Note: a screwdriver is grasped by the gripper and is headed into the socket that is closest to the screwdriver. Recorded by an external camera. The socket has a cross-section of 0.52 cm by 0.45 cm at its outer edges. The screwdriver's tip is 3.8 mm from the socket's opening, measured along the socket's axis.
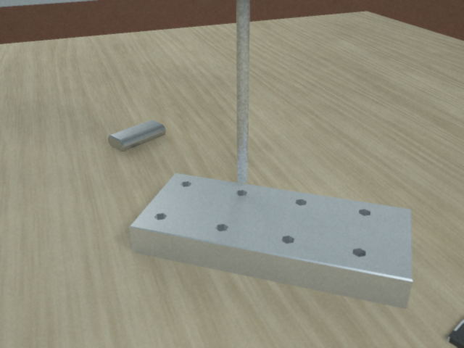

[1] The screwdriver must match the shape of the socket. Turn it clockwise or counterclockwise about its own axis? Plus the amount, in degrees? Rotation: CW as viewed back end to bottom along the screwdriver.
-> Hard to tell from this view: probably between 41° clockwise and 1° clockwise. A closer look or another angle would help.
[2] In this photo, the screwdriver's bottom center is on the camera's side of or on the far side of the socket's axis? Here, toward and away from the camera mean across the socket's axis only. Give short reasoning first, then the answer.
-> Bottom at (242, 181), socket at (241, 192)
Gap along the axis ≈ 3.8 mm
Pushed straight in, it lands at (242, 188)
Its miss has a component of 4.2 px away from the camera
Scale that way ≈ 1.22 px/mm
Offset = 4.2 / 1.22 = 3.4 mm
Final answer: Far side
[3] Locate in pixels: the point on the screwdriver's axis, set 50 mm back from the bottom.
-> (242, 66)
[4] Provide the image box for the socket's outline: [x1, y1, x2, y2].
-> [235, 189, 247, 195]
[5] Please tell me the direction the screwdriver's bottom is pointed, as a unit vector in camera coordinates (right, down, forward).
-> [0.01, 0.87, 0.49]
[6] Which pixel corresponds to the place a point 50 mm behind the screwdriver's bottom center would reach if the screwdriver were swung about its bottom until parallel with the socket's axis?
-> (242, 66)
